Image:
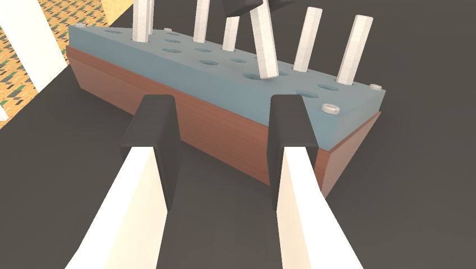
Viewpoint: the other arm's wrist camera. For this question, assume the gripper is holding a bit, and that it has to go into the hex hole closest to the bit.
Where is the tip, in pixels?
[270, 77]
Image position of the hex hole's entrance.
[253, 76]
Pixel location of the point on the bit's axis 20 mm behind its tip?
[263, 36]
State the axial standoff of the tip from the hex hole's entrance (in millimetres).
1.7
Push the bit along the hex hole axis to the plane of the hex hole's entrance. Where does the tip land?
[269, 81]
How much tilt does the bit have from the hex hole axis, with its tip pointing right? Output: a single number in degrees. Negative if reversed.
21
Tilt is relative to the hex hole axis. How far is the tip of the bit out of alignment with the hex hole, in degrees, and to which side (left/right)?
21 degrees, right
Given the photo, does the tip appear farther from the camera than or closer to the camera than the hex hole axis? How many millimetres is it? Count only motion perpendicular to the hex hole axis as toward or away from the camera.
Can't tell exactly from this view: somewhere between 11.0 mm closer and 0.0 mm. I'd look again from closer, or from another side.
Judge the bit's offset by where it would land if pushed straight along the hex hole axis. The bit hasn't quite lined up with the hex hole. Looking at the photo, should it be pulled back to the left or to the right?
It should be pulled back to the left.
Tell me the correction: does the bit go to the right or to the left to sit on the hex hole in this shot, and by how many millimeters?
To the left, 8.4 millimeters
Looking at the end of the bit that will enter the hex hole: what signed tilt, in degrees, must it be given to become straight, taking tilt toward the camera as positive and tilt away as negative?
-9°
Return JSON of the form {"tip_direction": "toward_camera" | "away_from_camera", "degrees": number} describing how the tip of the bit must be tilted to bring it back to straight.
{"tip_direction": "away_from_camera", "degrees": 9}
